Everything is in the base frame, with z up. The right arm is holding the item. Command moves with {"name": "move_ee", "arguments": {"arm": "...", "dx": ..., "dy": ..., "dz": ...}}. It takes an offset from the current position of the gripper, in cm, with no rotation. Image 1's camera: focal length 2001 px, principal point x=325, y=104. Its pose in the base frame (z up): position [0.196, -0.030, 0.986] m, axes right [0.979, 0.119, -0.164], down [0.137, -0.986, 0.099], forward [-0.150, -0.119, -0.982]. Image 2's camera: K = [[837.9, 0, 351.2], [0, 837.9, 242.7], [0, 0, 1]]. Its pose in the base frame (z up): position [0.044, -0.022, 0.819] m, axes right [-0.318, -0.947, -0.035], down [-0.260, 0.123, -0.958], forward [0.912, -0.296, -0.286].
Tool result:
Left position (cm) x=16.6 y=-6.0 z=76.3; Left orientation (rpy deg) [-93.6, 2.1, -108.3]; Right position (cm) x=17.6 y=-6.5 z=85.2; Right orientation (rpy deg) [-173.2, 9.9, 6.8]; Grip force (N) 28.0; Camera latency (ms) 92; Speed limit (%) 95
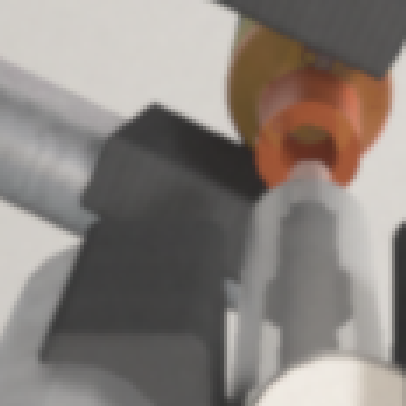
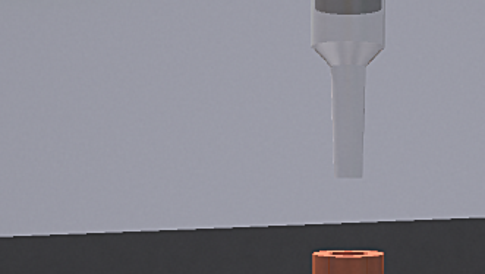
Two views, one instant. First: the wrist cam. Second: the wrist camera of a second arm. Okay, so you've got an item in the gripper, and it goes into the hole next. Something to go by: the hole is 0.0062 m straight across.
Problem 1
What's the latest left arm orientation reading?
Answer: [-93.6, 2.1, -108.3]
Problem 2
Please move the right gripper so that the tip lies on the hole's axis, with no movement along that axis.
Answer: {"name": "move_ee", "arguments": {"arm": "right", "dx": 0.0, "dy": 0.0, "dz": 0.0}}
